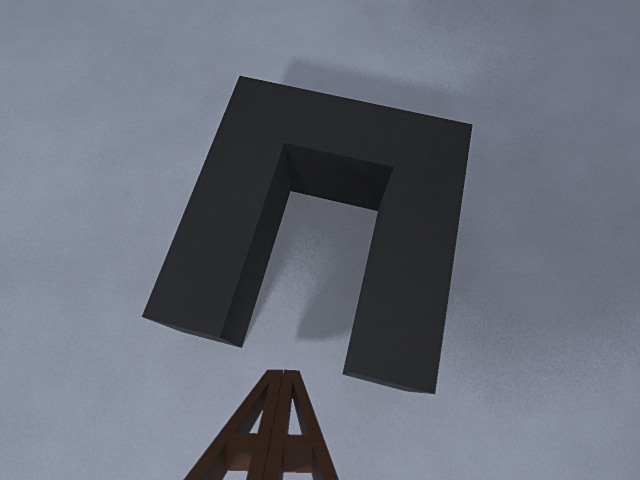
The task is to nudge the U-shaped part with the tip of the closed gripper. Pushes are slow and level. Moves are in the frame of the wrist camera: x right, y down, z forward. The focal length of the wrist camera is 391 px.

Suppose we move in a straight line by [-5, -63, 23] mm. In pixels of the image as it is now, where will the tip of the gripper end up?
[275, 166]

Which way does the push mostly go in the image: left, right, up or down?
up

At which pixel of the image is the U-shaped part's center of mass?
[325, 217]

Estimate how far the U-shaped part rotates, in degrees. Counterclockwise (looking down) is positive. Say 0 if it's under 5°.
-17

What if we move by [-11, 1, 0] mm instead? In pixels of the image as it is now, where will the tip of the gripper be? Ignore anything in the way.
[243, 379]

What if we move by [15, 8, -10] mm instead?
[340, 422]

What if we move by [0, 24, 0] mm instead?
[283, 464]

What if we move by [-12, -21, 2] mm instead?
[243, 302]
